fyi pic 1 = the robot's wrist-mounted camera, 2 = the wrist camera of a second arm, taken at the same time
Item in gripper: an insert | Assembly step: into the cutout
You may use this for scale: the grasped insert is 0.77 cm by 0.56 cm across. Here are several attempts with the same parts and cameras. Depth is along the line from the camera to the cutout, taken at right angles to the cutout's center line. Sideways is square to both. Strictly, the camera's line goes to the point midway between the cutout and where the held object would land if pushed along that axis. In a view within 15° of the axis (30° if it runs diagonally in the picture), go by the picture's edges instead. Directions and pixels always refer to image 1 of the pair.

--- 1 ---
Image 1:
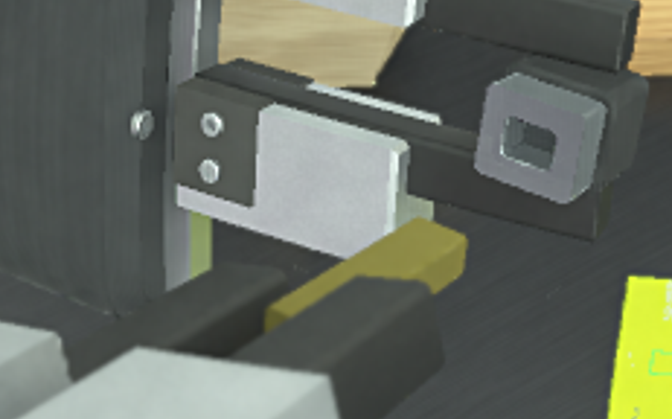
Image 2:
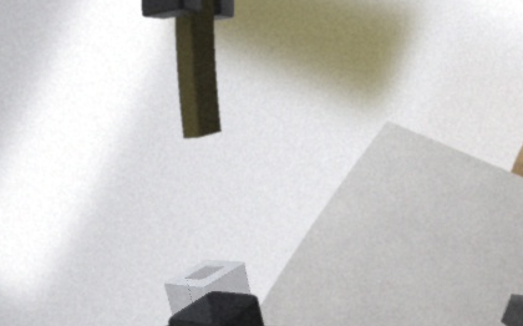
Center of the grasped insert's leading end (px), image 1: (438, 246)
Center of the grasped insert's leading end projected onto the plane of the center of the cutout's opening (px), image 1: (533, 179)

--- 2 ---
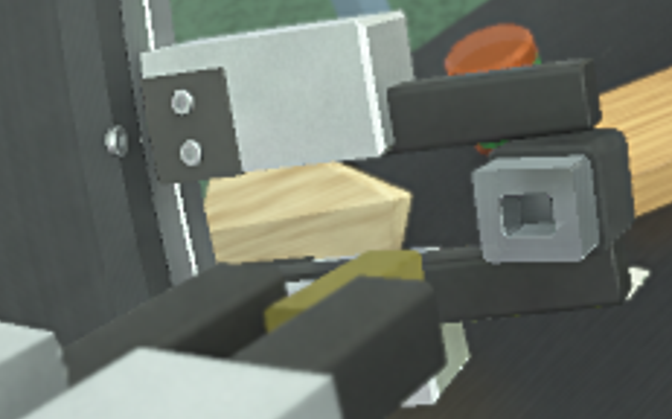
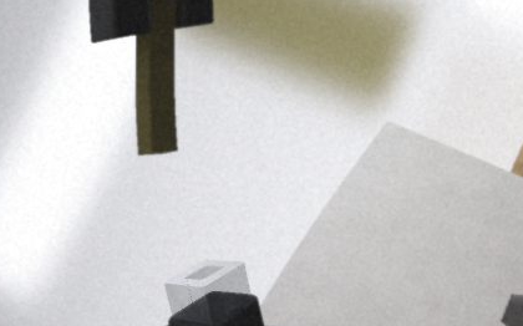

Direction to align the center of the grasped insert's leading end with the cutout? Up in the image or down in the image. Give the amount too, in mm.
0.6 mm up

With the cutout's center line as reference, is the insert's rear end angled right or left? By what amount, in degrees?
7.7° right
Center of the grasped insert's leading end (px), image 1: (394, 272)
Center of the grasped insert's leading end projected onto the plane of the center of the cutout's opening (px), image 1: (476, 218)

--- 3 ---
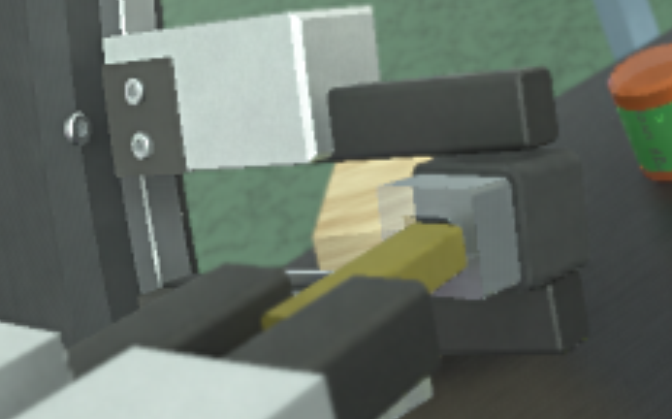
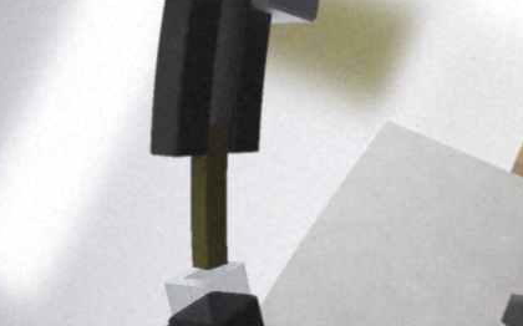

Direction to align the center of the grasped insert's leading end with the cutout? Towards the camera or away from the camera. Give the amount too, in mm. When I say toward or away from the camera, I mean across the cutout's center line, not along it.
2.2 mm away

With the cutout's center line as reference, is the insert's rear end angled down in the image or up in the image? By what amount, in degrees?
8.0° down
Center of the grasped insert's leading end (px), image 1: (438, 246)
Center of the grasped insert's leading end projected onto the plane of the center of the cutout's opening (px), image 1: (442, 244)

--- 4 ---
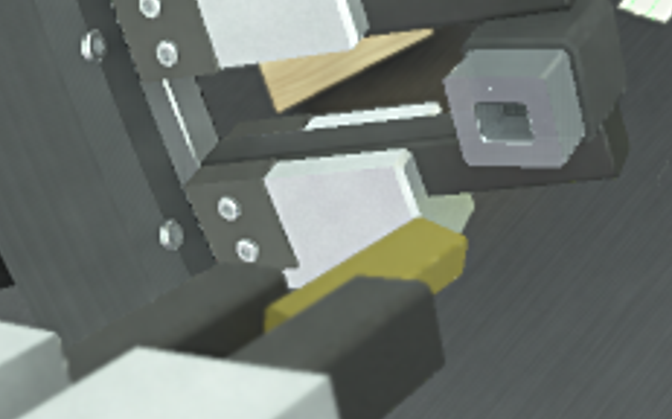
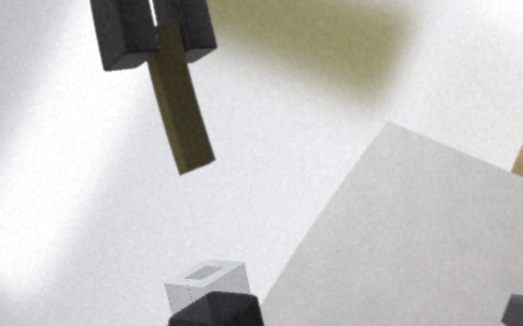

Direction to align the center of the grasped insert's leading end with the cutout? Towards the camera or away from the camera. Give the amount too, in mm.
3.0 mm towards

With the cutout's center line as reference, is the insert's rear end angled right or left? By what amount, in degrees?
12.1° left
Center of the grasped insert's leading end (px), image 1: (438, 246)
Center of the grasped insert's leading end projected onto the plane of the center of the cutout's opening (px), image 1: (508, 149)
